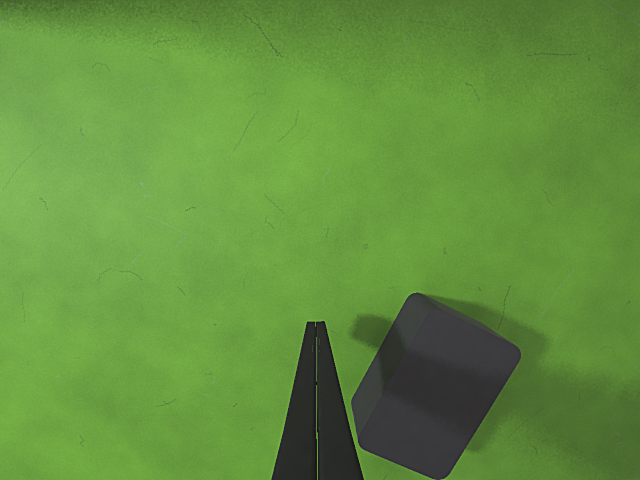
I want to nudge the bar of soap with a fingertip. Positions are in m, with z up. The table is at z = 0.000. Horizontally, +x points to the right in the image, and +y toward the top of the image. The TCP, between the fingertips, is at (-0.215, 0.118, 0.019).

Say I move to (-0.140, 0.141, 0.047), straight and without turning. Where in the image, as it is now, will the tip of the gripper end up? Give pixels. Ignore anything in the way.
(511, 308)

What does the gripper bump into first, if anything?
Nothing

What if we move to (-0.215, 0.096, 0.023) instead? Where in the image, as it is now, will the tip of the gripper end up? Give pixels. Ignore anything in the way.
(316, 377)
